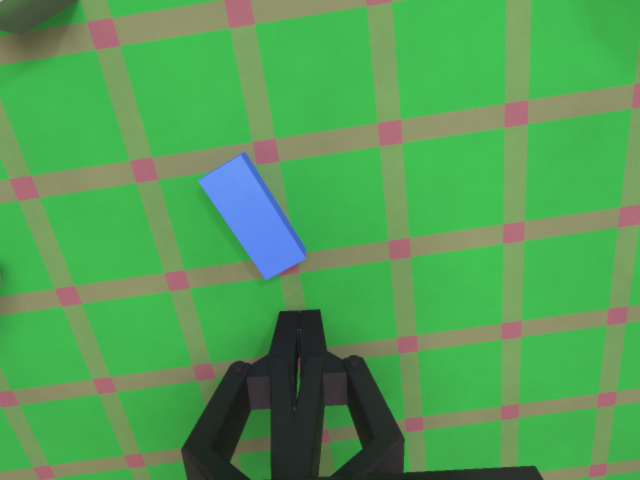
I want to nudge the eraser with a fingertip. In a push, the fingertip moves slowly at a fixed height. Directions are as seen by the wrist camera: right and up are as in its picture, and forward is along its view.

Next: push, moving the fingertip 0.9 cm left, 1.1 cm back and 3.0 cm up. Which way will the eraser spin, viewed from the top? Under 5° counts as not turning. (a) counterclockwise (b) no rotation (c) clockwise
b
